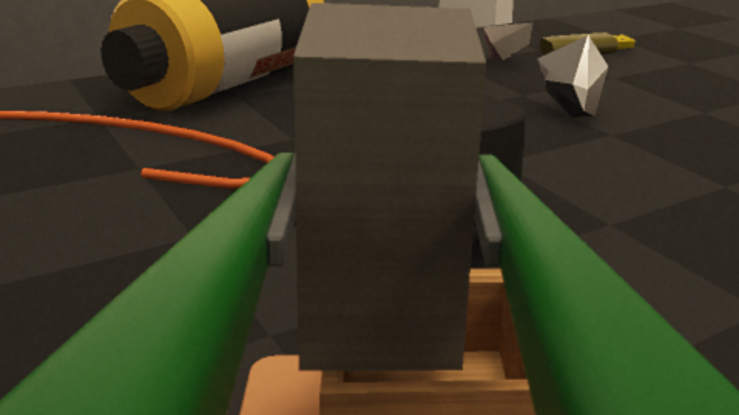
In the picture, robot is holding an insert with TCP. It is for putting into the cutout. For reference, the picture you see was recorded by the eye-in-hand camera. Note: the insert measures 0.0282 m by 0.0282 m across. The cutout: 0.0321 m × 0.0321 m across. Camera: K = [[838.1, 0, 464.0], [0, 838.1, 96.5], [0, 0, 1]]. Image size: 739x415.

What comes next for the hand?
Tilt the insert's top 3.5° away from the camera, pivoting on its bottom. Shift the insert 0.9 cm right. Then push it straight in.

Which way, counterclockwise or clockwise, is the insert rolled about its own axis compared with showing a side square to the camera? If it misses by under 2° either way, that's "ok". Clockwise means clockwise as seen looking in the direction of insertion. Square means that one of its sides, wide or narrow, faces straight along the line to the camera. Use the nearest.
ok
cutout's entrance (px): [432, 323]
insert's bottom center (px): [382, 319]
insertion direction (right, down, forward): [-0.05, 0.95, 0.32]
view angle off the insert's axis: 52.8°
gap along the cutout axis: 0.1 cm
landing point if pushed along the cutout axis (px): [382, 325]
